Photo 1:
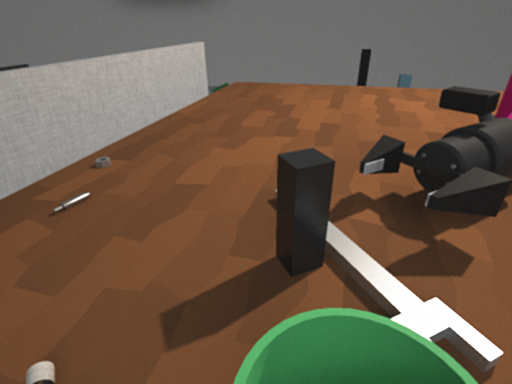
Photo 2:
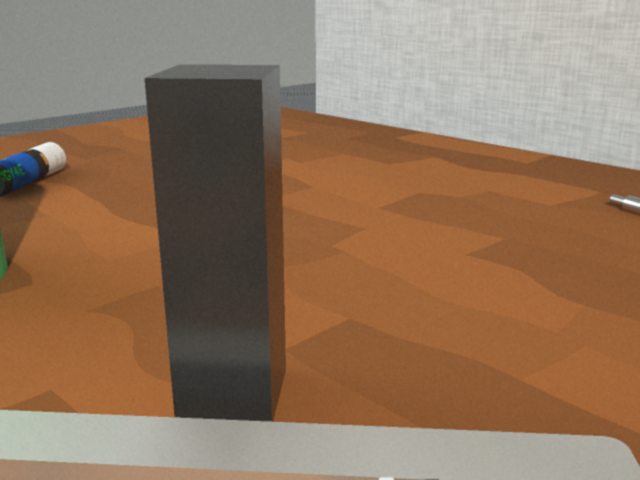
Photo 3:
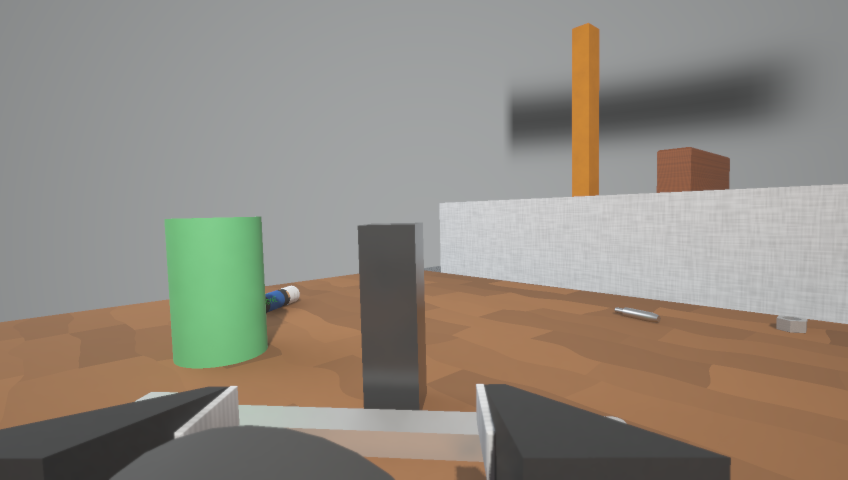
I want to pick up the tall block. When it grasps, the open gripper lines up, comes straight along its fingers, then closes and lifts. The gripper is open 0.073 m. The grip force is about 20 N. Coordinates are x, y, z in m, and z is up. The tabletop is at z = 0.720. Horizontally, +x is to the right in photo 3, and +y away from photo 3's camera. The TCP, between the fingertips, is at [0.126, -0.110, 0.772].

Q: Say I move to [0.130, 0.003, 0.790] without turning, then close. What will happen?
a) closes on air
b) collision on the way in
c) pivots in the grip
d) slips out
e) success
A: e

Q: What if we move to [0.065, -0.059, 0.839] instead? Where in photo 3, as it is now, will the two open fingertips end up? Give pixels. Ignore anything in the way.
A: [138, 197] and [309, 193]

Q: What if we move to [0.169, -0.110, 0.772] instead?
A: [377, 401] and [617, 400]

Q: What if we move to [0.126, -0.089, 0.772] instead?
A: [264, 378] and [469, 376]
